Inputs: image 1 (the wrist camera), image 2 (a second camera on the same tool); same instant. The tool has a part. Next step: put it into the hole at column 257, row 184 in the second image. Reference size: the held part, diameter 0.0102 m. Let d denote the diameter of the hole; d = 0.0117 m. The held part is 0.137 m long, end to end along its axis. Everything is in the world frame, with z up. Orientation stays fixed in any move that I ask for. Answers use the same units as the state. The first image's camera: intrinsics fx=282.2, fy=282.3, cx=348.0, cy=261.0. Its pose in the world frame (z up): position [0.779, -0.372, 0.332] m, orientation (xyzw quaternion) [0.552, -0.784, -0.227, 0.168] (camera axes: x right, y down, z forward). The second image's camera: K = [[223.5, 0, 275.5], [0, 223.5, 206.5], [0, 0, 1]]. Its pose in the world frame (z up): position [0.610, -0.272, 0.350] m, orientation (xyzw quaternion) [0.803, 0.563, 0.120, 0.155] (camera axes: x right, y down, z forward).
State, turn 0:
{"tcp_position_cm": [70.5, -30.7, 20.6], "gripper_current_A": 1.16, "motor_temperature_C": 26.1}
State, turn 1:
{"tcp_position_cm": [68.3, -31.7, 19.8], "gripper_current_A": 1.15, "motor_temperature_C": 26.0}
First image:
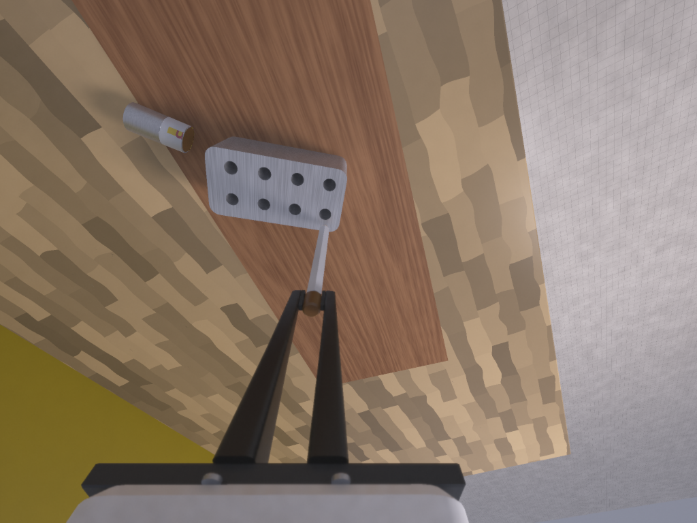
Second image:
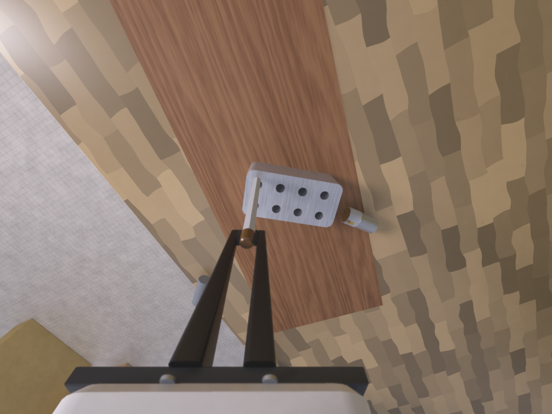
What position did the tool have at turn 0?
[70.5, -30.7, 20.6]
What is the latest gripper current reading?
1.15 A
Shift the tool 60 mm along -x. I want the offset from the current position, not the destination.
[-6.0, 0.0, 0.0]
